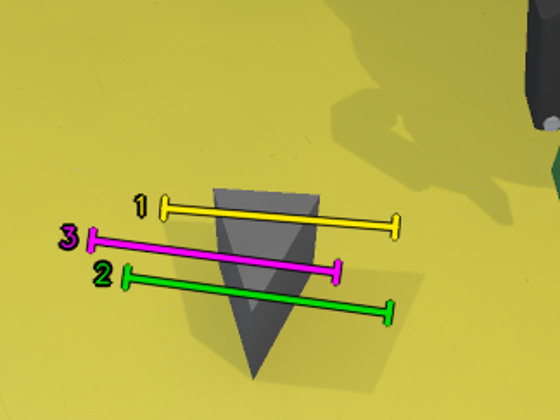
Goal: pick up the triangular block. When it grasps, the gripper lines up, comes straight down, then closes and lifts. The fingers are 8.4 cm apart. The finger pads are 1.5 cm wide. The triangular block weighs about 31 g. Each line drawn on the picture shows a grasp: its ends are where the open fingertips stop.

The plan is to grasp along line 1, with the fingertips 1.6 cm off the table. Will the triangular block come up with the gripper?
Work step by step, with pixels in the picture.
Open fingertips: (164, 208) and (395, 227)
Way in: clear.
Between the pads: nothing. They close 0.3 cm to the side of it.
Answer: No.
